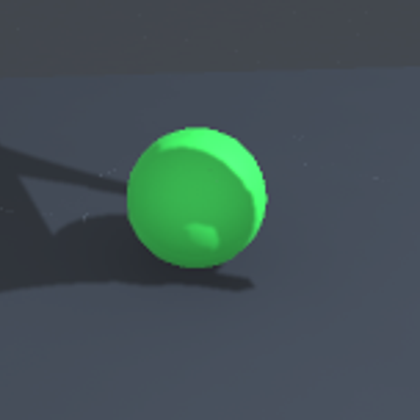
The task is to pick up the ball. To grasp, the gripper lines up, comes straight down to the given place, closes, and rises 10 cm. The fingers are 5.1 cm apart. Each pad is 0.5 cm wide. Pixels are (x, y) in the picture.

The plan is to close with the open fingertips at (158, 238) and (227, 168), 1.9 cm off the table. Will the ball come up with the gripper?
Yes
